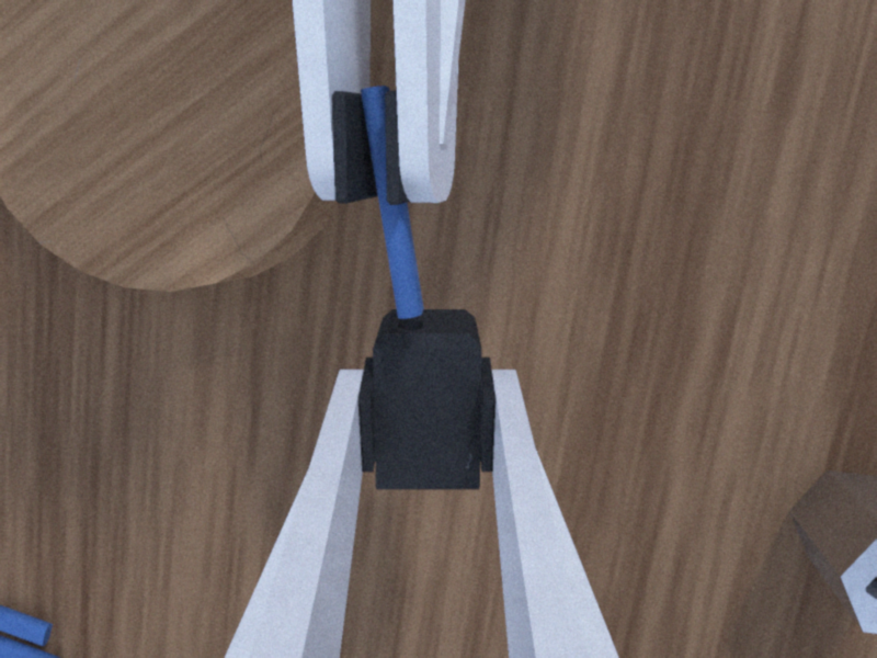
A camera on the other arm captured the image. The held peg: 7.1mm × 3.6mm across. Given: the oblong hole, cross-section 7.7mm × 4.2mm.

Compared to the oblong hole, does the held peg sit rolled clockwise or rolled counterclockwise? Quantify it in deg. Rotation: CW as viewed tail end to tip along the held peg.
4° clockwise

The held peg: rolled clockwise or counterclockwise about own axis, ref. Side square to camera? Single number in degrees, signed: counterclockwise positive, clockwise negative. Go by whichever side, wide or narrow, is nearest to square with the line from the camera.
-7

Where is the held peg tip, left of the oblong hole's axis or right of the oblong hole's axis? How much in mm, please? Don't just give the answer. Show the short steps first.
Tip at (410, 312), oblong hole at (410, 324)
Gap along the axis ≈ 5.3 mm
Pushed straight in, it lands at (411, 346)
Its miss has a component of 0.5 px right
Scale that way ≈ 6.21 px/mm
Offset = 0.5 / 6.21 = 0.1 mm
Answer: 0.1 mm right

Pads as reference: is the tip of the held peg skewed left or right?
Right

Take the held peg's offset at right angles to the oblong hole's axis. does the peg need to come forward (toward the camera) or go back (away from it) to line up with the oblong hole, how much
back, 14.5 mm

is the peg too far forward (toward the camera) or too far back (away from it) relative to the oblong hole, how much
too far forward, 14.5 mm

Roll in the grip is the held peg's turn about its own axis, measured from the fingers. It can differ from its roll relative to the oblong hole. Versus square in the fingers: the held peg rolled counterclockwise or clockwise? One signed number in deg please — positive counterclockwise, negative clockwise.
13
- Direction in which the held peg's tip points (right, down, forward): [0.15, 0.96, 0.23]
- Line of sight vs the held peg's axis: 78°
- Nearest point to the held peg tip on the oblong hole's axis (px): (410, 294)
